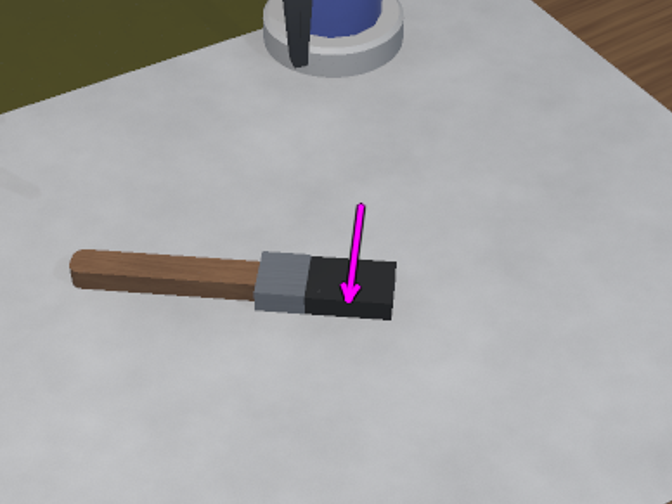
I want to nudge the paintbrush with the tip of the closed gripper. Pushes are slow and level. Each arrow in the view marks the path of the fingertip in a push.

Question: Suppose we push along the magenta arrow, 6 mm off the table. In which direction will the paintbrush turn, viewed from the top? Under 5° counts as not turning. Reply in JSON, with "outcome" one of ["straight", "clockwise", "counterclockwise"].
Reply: {"outcome": "clockwise"}
